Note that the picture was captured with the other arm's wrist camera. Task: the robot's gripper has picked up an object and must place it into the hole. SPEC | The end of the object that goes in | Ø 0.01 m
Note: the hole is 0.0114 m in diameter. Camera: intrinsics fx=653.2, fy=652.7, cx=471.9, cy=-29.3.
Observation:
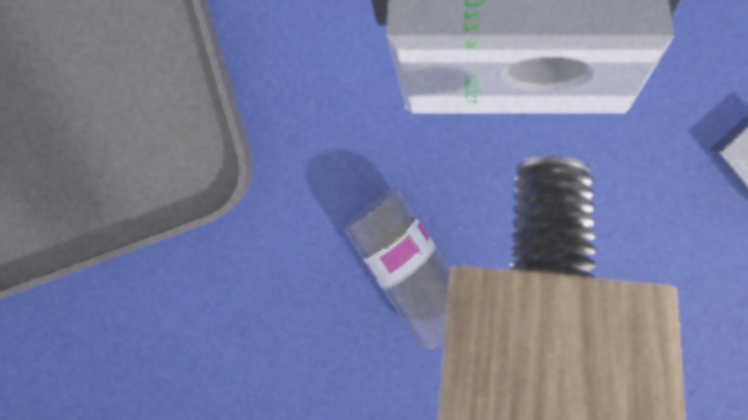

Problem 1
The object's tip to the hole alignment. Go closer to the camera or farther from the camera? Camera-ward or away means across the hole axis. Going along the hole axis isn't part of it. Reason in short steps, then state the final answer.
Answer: Tip at [554, 169], hole at [547, 75]
Gap along the axis ≈ 14.3 mm
Pushed straight in, it lands at [547, 61]
Its miss has a component of 13.3 px closer to the camera
Scale that way ≈ 2.78 px/mm
Offset = 13.3 / 2.78 = 4.8 mm
Answer: Farther
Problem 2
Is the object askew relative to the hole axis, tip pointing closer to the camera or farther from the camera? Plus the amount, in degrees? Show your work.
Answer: If it were straight, the object would be seen about 76° from end-on
It's seen about 71° from end-on
Its tail end leans 76 - 71 = 5° closer to the camera, so its tip points farther from the camera
Answer: 5° farther
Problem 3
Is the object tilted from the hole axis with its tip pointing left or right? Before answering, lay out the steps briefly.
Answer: Tip at [554, 169]
20 mm back along its center line: [551, 354]
If it were straight, that would be at [565, 356]
The difference has a component of 14.4 px left
At about 9.38 px/mm, that's 14.4 / 9.38 = 1.5 mm
Its tail end leans asin(1.5 / 20) = 4° that way, so its tip points right
Answer: Right
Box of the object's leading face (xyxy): [515, 155, 593, 181]
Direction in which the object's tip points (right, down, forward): [0.09, -0.81, 0.58]
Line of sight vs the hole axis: 68°
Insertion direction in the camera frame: [0.00, -0.86, 0.52]
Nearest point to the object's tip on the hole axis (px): [553, 178]
